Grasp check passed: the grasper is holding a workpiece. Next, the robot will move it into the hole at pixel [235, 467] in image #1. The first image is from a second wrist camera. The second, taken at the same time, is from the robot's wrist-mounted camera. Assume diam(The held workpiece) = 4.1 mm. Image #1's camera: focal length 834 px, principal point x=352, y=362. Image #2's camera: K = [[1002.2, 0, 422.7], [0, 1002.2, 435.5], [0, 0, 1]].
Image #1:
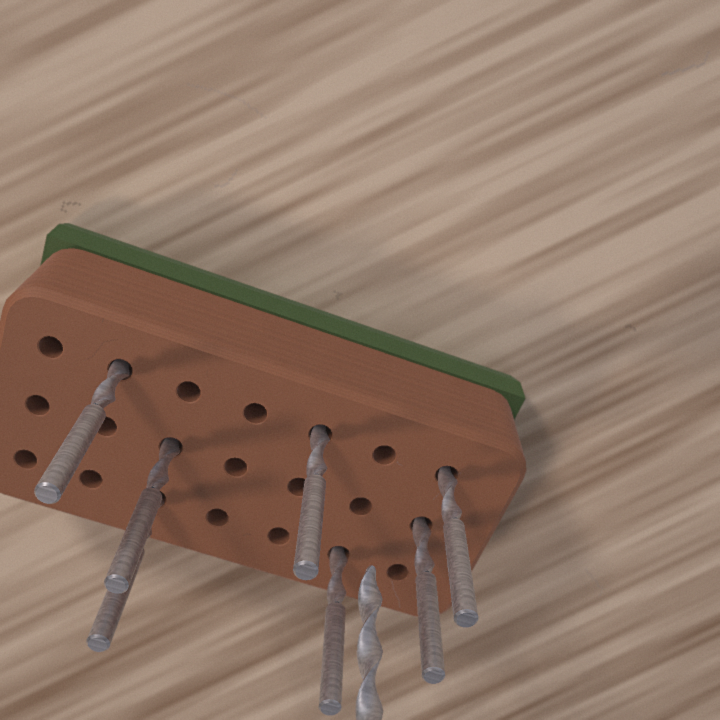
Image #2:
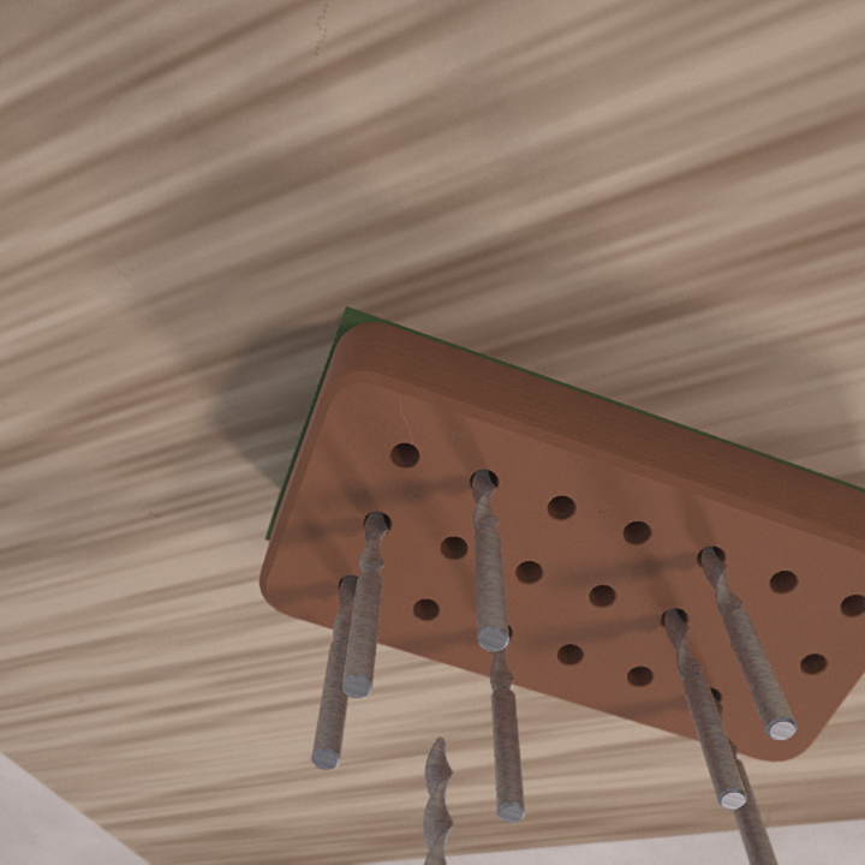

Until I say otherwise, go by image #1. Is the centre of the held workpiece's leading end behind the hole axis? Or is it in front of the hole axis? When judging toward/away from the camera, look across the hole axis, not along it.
in front
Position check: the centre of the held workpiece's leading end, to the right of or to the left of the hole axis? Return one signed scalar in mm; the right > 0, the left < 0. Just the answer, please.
28
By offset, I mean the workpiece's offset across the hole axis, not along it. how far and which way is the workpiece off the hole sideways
28 mm right
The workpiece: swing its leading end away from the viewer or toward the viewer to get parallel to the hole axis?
away
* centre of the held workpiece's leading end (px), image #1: x=370, y=573
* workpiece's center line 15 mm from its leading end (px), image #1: x=369, y=647
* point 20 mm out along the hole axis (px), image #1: x=220, y=527
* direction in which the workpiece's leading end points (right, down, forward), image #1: [0.02, -0.56, 0.83]
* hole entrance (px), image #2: x=602, y=596
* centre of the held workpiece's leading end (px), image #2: x=439, y=748
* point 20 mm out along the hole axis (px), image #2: x=619, y=671
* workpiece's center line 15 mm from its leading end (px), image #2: x=438, y=819
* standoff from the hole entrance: 35 mm
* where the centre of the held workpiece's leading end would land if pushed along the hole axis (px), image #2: x=441, y=605
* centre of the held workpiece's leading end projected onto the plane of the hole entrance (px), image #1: x=371, y=459
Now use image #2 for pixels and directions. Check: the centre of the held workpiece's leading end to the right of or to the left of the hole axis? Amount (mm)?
29 mm left
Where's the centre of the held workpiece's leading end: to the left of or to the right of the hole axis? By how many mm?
29 mm left
